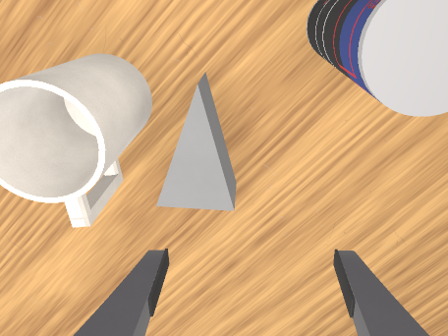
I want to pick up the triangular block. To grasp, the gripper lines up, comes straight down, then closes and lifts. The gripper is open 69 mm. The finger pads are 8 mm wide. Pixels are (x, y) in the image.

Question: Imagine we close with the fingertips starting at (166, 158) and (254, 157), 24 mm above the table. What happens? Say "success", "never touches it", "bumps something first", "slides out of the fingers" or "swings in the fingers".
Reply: success
